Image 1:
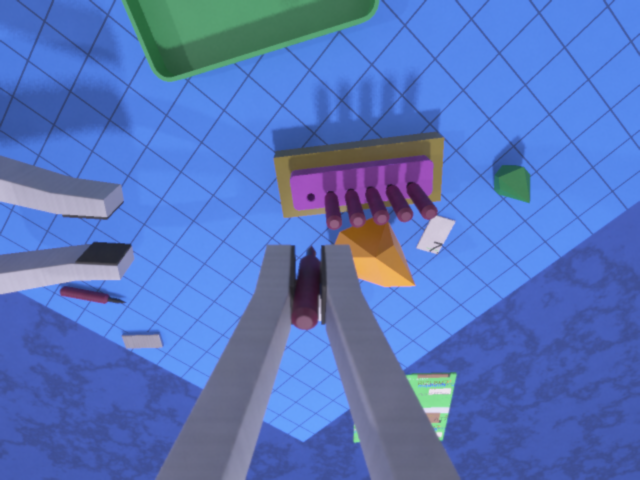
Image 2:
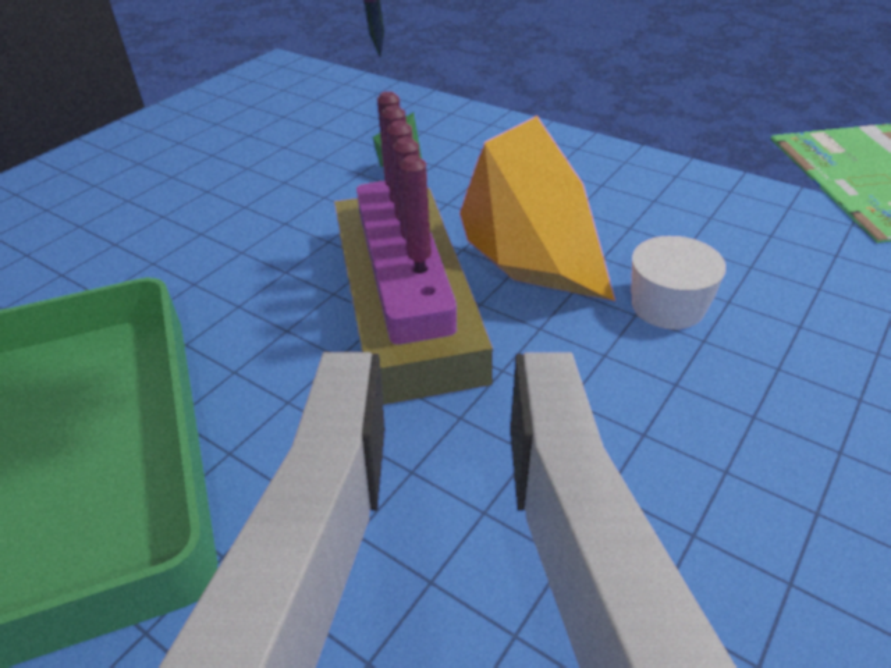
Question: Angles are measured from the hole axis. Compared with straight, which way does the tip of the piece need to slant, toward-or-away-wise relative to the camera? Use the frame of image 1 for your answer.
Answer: Toward the camera
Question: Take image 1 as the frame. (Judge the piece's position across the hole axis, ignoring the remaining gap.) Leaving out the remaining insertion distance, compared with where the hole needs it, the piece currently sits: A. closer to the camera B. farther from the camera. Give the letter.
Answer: A
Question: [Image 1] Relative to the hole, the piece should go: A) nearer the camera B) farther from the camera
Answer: B
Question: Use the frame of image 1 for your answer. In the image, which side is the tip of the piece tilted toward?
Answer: Right
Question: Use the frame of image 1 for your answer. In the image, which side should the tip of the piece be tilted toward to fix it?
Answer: Left
